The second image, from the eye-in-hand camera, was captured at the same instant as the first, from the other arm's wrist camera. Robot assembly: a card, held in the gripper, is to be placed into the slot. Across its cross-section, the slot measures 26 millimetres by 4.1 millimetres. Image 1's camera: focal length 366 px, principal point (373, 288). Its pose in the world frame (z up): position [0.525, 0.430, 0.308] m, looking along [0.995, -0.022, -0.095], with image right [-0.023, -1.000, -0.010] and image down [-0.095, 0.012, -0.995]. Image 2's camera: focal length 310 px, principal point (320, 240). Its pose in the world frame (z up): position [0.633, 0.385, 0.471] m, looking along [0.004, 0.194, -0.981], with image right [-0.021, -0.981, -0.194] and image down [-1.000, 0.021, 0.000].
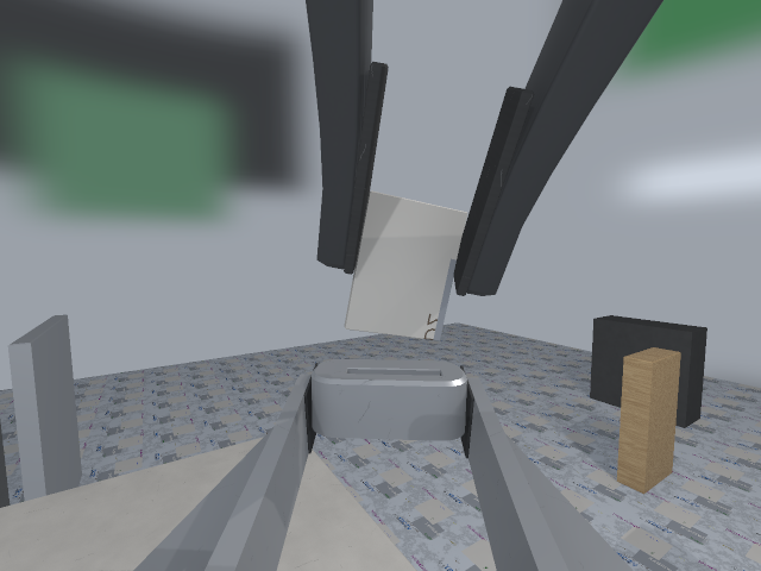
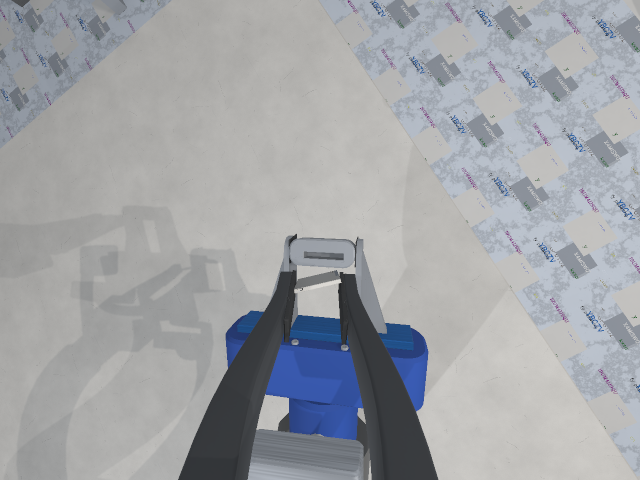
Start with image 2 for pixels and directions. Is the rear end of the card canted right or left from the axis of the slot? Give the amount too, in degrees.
10 deg right
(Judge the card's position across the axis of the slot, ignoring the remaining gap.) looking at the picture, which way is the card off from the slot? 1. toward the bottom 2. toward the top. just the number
1
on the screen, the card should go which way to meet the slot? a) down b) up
b
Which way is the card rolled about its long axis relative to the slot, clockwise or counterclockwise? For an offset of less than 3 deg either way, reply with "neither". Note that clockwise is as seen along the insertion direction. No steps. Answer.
counterclockwise
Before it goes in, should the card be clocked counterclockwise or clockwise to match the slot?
clockwise
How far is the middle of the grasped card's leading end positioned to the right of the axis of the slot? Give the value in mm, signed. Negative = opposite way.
-0.9
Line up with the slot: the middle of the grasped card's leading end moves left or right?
right
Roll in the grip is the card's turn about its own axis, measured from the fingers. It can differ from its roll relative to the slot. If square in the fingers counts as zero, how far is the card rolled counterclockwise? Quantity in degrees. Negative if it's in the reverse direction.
15
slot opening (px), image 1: (393, 371)
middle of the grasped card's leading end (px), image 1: (392, 334)
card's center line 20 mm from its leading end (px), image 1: (409, 253)
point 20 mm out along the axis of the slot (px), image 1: (394, 300)
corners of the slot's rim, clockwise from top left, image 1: (347, 367), (439, 369), (441, 375), (346, 373)
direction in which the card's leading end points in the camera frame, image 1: [-0.19, 0.97, 0.13]
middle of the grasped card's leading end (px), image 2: (317, 276)
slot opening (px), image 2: (323, 255)
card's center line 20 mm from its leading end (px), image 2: (317, 282)
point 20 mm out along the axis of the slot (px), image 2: (317, 259)
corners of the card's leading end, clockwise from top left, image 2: (297, 279), (336, 270), (337, 273), (298, 282)
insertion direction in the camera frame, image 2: [0.18, -0.05, 0.98]
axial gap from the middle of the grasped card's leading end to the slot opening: 13.6 mm
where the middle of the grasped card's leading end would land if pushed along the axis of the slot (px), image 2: (321, 272)
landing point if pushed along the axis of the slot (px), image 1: (392, 387)
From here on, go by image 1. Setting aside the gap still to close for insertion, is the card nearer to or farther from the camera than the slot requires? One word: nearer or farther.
nearer
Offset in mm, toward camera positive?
11.0 mm
